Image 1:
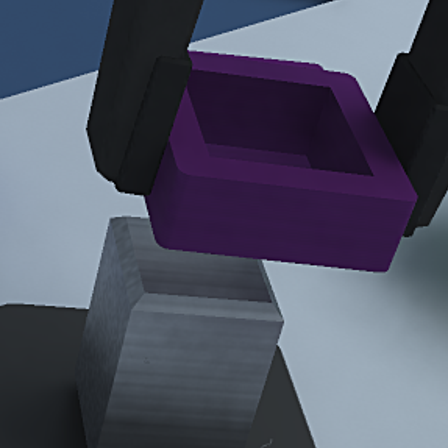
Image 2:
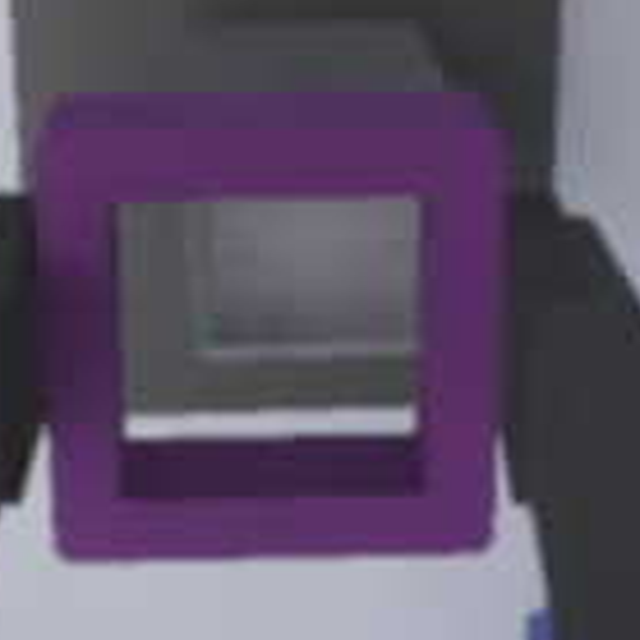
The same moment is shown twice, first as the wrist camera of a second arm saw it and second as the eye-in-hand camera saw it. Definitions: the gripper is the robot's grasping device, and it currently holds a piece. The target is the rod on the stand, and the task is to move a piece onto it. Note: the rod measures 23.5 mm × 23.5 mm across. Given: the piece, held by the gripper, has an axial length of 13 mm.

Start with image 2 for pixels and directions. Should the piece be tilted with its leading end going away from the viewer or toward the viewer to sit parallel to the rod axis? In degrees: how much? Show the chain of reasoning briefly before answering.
Leading end at (269, 297)
10 mm back along its center line: (272, 340)
If it were straight, that would be at (276, 342)
The difference has a component of 2.9 px toward the viewer
At about 11.99 px/mm, that's 2.9 / 11.99 = 0.2 mm
Its tail end leans asin(0.2 / 10) = 1° that way, so its leading end points away from the viewer
Answer: Toward, 1 deg
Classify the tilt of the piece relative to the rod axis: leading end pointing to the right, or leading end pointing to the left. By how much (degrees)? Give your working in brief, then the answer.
Leading end at (269, 297)
10 mm back along its center line: (272, 340)
If it were straight, that would be at (276, 342)
The difference has a component of 3.8 px to the left
At about 12.9 px/mm, that's 3.8 / 12.9 = 0.3 mm
Its tail end leans asin(0.3 / 10) = 2° that way, so its leading end points to the right
Answer: Right, 2 deg
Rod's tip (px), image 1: (196, 258)
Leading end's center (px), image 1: (249, 191)
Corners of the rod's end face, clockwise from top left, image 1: (125, 216), (244, 226), (272, 302), (144, 292)
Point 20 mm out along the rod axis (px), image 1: (226, 149)
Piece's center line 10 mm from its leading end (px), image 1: (267, 136)
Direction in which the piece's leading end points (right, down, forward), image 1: [-0.19, 0.84, 0.51]
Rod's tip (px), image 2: (324, 239)
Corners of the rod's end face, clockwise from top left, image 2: (209, 134), (437, 129), (433, 340), (214, 347)
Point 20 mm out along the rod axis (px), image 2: (343, 320)
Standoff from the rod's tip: 12.7 mm
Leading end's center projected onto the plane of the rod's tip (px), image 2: (261, 247)
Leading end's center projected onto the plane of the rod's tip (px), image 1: (230, 258)
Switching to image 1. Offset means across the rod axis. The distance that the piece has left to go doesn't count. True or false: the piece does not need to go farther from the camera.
True
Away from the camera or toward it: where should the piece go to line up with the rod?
Toward it
